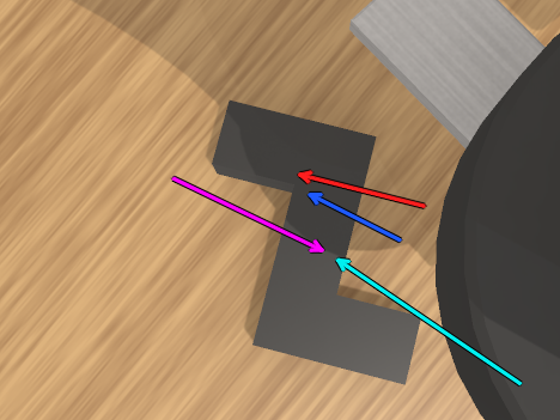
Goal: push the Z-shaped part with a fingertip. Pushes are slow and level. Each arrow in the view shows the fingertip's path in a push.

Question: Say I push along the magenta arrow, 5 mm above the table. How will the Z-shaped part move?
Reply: It slides along with almost no turn.
